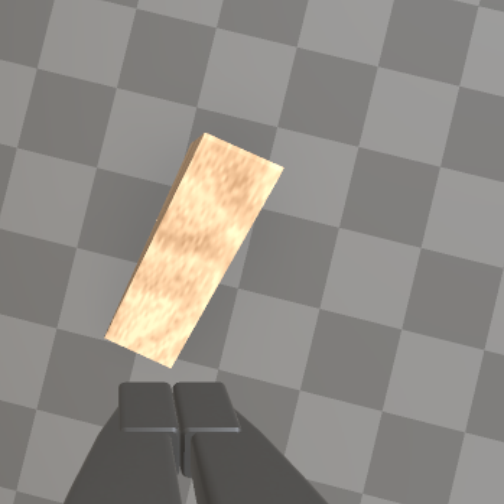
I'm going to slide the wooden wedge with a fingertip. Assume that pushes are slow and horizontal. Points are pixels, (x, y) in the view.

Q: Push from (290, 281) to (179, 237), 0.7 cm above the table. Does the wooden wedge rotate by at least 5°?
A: Yes.
